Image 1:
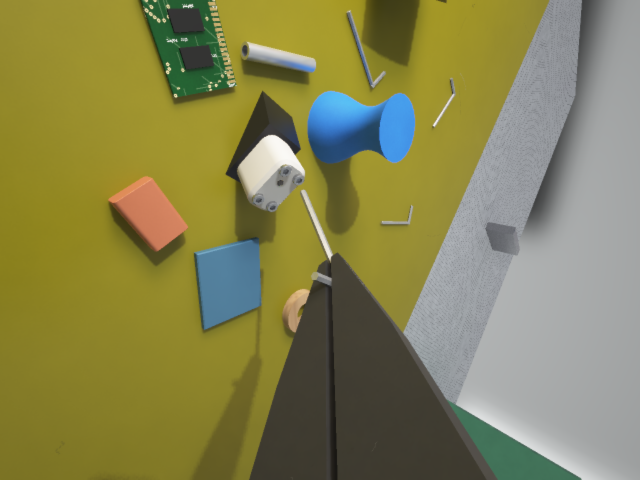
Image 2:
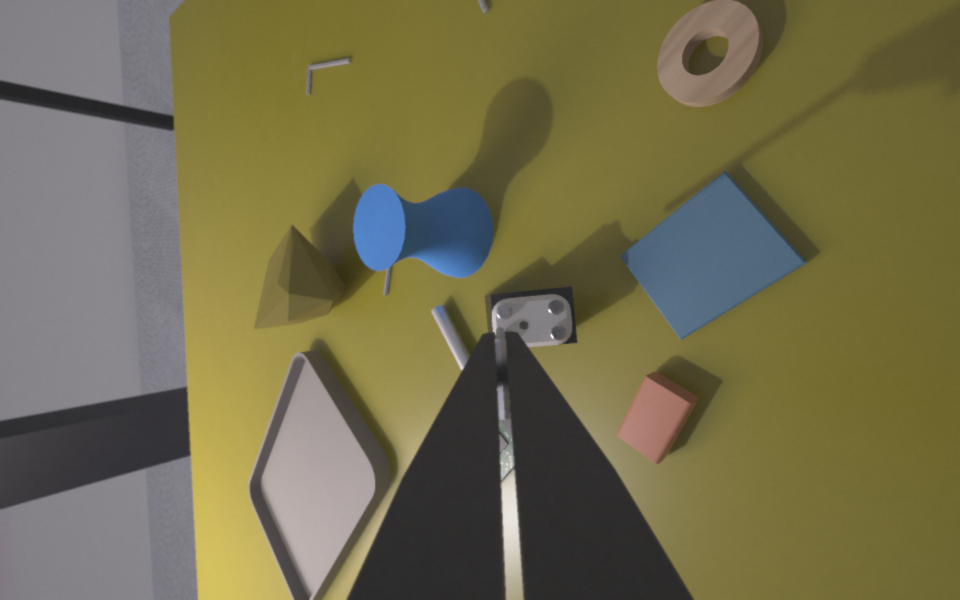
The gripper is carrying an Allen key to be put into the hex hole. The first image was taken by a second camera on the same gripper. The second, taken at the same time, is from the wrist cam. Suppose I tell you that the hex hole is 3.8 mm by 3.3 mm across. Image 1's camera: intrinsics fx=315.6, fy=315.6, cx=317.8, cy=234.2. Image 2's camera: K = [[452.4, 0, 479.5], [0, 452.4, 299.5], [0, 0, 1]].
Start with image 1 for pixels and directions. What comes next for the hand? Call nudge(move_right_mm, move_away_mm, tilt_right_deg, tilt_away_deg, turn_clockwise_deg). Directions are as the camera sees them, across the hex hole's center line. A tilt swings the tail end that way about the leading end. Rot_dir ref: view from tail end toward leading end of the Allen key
nudge(-7.2, 2.9, 6, -3, -2)

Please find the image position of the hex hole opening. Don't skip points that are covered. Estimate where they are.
(280, 183)

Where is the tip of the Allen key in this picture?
(302, 191)

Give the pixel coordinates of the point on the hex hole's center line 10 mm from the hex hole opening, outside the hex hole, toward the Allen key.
(287, 195)

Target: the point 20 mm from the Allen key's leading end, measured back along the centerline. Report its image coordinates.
(316, 224)

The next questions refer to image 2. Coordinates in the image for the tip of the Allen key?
(499, 330)

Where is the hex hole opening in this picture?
(523, 325)

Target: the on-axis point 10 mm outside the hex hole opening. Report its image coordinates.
(522, 327)

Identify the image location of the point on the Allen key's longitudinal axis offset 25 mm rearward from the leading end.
(500, 336)

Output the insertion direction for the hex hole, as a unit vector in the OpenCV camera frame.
[0.15, -0.02, 0.99]

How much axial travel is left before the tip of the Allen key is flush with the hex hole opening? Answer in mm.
15.8 mm

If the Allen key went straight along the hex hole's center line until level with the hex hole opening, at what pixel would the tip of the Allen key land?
(504, 327)

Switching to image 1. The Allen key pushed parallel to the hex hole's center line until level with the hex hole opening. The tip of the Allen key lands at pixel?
(290, 172)

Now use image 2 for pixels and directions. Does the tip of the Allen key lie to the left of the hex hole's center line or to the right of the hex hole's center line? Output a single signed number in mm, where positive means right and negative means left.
-7.7

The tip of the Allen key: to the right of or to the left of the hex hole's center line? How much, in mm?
7.7 mm left
